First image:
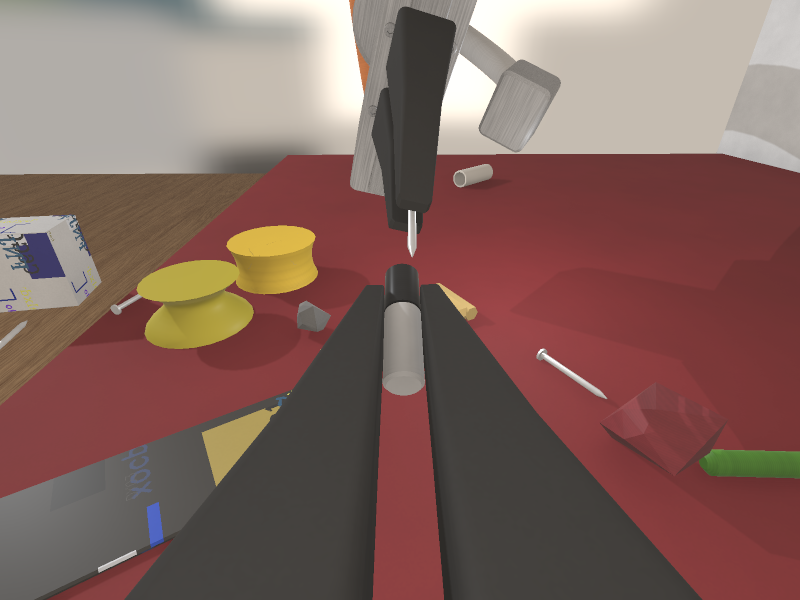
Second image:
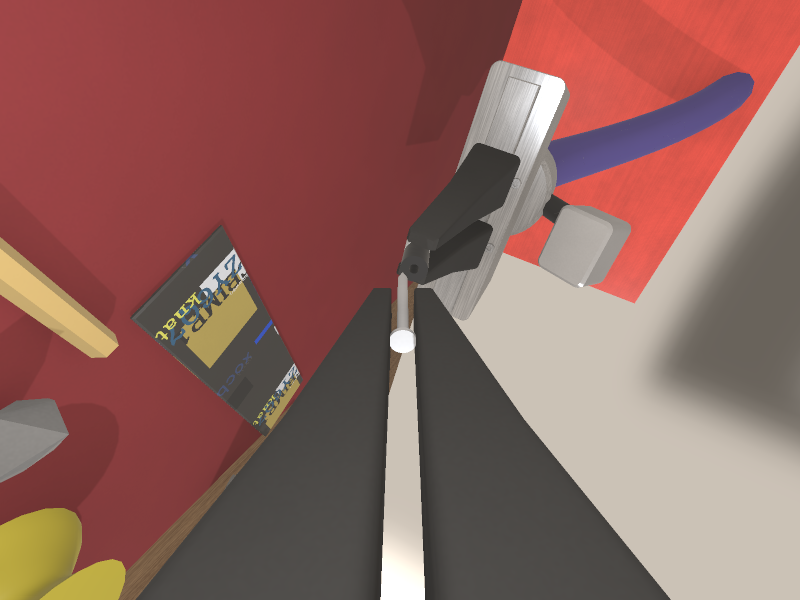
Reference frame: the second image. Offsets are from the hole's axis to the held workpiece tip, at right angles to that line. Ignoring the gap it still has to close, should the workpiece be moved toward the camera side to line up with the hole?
No
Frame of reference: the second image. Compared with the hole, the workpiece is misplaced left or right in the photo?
Left
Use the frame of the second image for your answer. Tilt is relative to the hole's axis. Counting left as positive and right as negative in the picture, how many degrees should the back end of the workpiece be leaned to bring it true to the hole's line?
5°
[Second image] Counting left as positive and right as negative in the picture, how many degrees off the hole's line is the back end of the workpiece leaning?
-5°
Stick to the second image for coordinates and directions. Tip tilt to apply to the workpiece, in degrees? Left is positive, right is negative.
-5°
